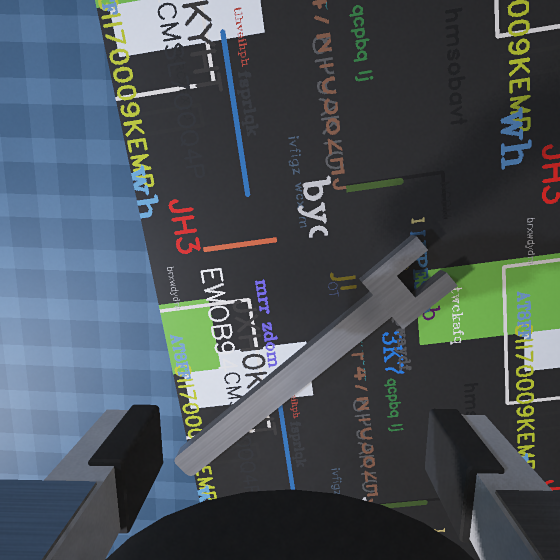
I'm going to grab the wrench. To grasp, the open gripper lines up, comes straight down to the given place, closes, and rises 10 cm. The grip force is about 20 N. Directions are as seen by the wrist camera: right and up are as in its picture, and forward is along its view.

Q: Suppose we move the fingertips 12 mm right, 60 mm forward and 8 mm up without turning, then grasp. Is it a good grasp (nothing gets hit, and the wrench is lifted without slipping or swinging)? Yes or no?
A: No

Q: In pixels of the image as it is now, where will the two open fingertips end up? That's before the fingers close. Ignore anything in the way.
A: (228, 365) and (403, 367)

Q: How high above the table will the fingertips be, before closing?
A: 11 mm

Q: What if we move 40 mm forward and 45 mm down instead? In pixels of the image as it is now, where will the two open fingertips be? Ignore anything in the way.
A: (192, 506) and (388, 511)

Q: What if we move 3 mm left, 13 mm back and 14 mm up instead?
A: (136, 401) and (435, 405)

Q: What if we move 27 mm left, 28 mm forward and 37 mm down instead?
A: (113, 503) and (324, 508)
